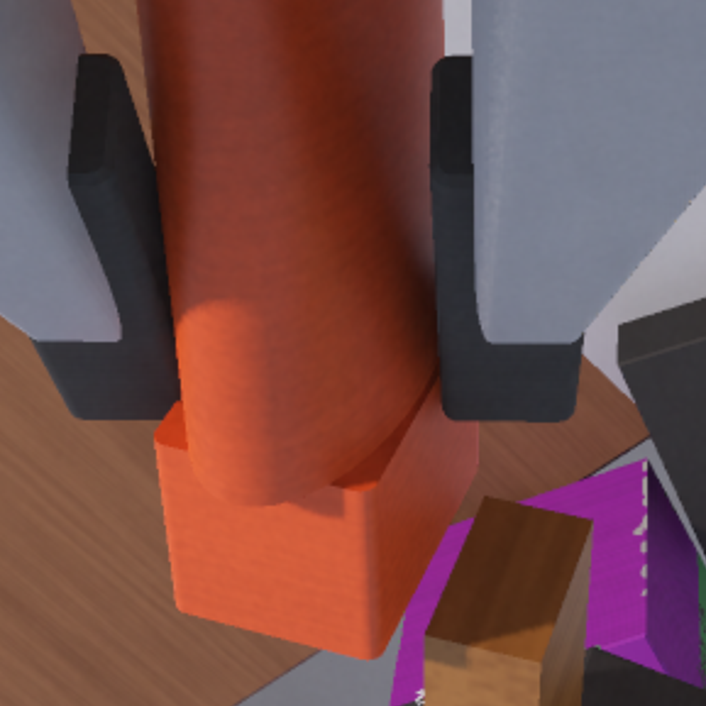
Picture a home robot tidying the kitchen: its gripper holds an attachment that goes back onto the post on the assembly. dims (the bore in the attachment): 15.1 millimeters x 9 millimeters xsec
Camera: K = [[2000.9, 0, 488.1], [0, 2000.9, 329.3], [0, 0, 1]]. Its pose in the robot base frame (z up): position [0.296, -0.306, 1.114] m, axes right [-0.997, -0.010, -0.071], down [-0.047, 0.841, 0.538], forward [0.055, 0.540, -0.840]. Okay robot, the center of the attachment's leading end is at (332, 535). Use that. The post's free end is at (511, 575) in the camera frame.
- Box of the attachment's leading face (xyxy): [170, 420, 482, 666]
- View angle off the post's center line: 44°
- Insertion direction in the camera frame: [-0.02, 0.77, 0.63]
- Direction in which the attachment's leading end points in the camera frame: [0.00, 0.79, 0.62]

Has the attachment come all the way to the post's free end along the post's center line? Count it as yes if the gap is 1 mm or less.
Yes
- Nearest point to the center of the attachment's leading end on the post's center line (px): (511, 571)
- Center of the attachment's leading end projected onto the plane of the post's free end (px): (333, 539)
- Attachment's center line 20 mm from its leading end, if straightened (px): (322, 323)

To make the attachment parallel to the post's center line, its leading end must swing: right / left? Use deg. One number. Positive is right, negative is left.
-1

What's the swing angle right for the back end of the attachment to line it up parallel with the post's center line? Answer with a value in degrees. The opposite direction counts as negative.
1

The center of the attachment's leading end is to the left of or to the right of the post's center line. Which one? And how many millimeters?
12.9 mm left

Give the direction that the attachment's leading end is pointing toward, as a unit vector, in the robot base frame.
[0.00, 1.00, -0.10]

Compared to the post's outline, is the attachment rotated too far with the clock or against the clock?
with

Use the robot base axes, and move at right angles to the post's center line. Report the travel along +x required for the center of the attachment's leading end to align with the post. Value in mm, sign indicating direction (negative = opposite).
-13.2

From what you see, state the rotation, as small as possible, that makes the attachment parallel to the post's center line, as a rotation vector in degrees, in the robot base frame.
[-1, 0, -1]

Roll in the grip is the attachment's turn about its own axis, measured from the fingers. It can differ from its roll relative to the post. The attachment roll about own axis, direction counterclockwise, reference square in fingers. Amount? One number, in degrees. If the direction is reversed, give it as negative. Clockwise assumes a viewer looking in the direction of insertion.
-19

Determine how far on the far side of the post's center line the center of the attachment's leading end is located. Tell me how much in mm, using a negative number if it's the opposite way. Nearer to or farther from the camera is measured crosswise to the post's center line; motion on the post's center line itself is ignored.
3.9

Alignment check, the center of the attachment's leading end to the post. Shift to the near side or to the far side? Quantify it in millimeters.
3.9 mm to the near side
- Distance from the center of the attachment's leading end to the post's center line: 13.5 mm
